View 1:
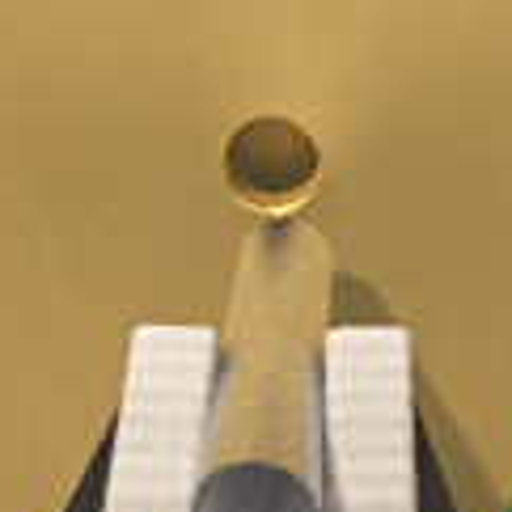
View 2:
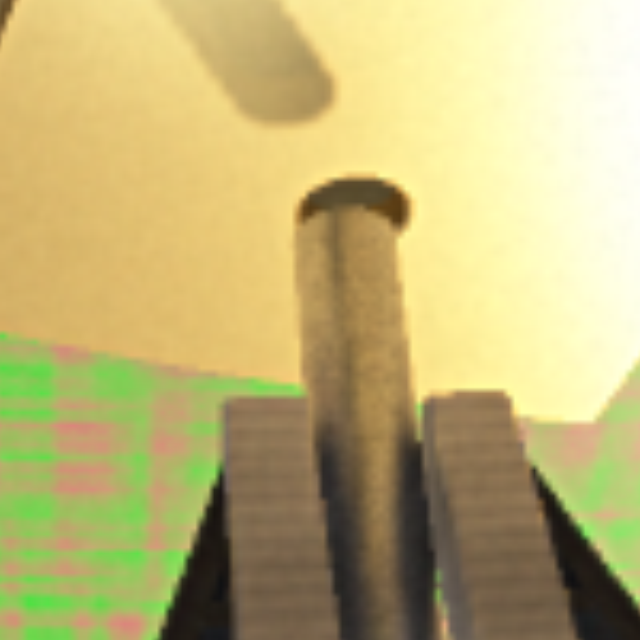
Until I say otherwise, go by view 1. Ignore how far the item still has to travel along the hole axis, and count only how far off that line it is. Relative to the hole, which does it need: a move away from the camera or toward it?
toward

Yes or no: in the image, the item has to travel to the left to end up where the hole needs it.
Yes

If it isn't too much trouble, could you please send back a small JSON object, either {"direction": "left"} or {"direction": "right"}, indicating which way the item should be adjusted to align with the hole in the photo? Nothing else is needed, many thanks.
{"direction": "left"}

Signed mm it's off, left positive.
-2 mm
